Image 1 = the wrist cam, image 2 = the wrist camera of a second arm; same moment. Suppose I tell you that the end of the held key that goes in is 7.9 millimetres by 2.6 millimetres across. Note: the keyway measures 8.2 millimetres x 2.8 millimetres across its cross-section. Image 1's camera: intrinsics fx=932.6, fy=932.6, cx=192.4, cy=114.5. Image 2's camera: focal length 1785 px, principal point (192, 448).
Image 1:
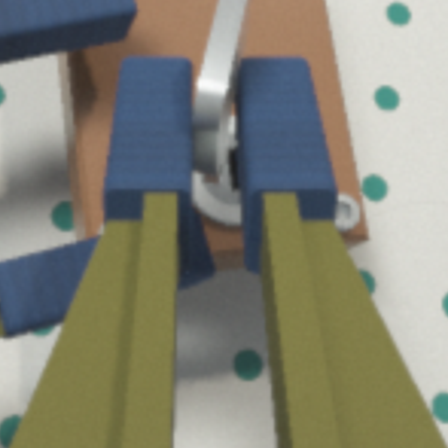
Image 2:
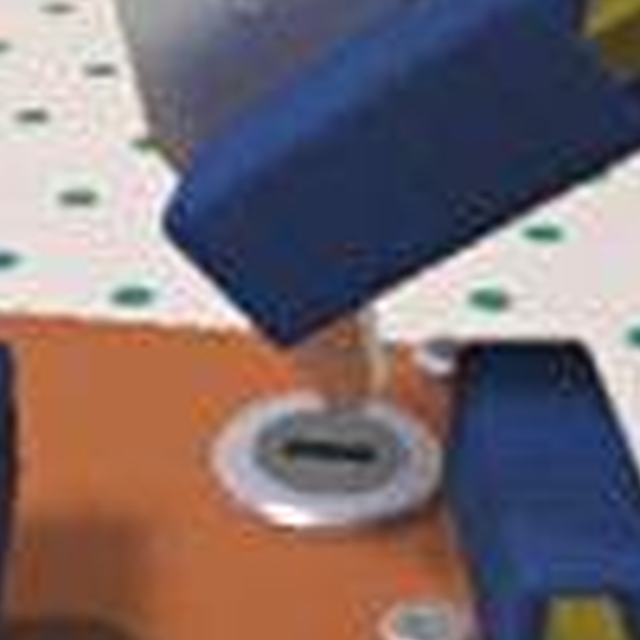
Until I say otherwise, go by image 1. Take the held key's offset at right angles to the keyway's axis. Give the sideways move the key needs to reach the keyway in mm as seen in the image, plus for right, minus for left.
+5.5 mm
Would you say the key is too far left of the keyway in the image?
Yes
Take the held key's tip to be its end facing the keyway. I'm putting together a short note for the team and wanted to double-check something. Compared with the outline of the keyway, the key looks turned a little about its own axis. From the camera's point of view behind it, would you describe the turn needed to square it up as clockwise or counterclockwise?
Counterclockwise
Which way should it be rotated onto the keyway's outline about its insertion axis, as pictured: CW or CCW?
CCW
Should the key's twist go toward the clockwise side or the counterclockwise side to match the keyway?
counterclockwise
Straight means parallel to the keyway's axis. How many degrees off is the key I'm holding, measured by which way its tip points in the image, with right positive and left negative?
10°
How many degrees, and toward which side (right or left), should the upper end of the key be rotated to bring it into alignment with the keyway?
10° to the right
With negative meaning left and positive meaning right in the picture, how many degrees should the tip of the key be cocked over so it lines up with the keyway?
-10°
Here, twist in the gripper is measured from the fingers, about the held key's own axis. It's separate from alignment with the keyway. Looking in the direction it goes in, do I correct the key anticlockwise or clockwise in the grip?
anticlockwise
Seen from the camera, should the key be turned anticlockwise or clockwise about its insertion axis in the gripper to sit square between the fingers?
Anticlockwise
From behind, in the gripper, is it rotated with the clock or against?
with
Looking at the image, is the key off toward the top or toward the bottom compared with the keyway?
It's off toward the bottom of the image.
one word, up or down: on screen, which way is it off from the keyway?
down
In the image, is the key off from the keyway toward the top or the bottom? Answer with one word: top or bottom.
bottom
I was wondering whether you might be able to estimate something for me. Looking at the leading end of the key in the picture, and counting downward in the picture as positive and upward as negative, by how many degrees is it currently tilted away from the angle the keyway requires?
+9°
